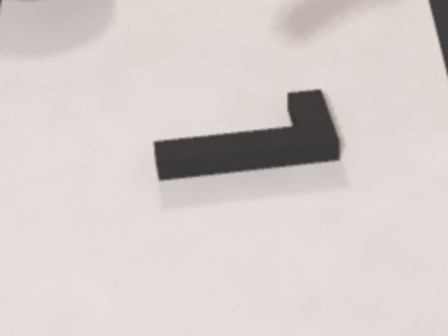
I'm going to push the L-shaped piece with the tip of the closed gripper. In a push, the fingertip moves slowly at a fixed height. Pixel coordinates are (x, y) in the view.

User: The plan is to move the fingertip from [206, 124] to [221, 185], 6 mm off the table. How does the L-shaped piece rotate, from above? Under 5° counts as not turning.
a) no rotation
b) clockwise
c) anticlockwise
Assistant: c
